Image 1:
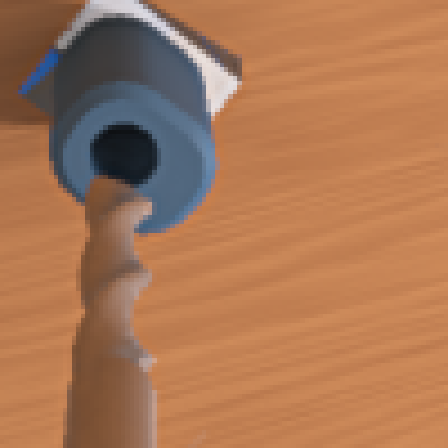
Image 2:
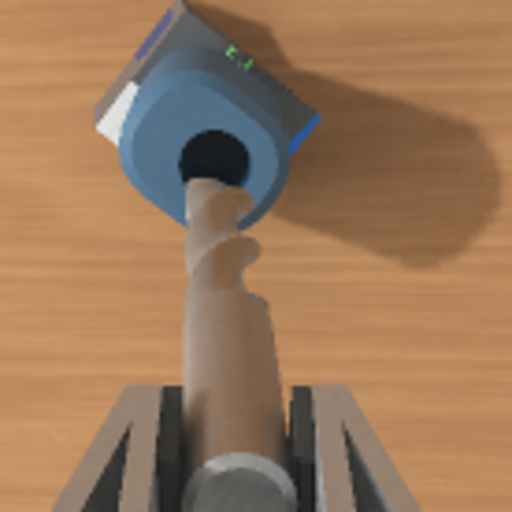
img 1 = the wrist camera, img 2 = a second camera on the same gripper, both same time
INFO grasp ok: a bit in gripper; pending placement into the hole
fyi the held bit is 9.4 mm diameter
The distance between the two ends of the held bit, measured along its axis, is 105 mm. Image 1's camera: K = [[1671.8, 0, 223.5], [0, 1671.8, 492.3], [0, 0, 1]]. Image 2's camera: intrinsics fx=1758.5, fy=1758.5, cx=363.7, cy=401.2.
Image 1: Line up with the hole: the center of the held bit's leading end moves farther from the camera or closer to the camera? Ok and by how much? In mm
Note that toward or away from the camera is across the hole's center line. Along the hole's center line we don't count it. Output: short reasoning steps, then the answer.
Leading end at (119, 196), hole at (123, 156)
Gap along the axis ≈ 17.4 mm
Pushed straight in, it lands at (118, 148)
Its miss has a component of 8.2 px closer to the camera
Scale that way ≈ 6.34 px/mm
Offset = 8.2 / 6.34 = 1.3 mm
=> farther, 1.3 mm

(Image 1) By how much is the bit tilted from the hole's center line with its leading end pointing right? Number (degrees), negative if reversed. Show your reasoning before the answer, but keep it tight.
Leading end at (119, 196)
50 mm back along its center line: (112, 358)
If it were straight, that would be at (125, 377)
The difference has a component of 12.0 px left
At about 8.74 px/mm, that's 12.0 / 8.74 = 1.4 mm
Its tail end leans asin(1.4 / 50) = 2° that way, so its leading end points right
=> 2

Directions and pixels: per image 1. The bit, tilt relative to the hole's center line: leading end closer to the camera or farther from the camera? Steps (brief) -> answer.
Leading end at (119, 196)
50 mm back along its center line: (112, 358)
If it were straight, that would be at (125, 377)
The difference has a component of 18.7 px closer to the camera
At about 7.59 px/mm, that's 18.7 / 7.59 = 2.5 mm
Its tail end leans asin(2.5 / 50) = 3° that way, so its leading end points farther from the camera
=> farther

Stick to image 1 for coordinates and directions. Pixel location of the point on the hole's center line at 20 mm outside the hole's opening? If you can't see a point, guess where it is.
(125, 213)

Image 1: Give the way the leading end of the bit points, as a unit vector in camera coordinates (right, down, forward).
[-0.04, -0.52, 0.85]

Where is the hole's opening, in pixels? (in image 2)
(215, 165)

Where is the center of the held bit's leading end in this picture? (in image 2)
(219, 197)

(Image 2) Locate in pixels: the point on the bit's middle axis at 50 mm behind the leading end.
(226, 307)

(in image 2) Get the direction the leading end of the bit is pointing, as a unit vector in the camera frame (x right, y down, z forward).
[-0.09, -0.35, 0.93]

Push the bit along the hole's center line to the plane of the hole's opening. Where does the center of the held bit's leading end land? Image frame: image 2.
(221, 174)
